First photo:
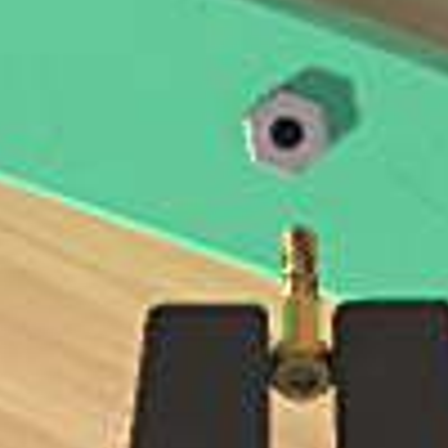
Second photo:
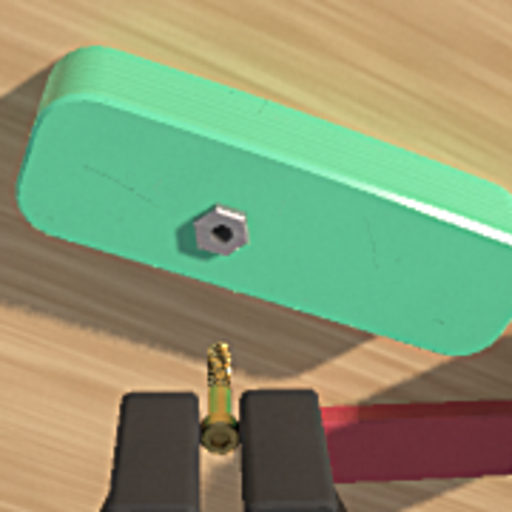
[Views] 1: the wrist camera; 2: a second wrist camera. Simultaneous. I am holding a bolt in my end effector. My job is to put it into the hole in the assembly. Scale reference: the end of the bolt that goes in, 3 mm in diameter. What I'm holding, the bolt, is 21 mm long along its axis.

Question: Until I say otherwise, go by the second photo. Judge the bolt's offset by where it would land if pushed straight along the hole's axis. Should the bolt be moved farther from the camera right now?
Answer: Yes
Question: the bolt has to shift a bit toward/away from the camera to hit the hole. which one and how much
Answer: away, 2.7 mm
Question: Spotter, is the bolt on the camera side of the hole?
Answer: Yes
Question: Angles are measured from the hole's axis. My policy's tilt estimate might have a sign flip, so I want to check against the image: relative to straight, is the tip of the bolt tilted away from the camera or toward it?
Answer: The tip is tilted away from the camera.
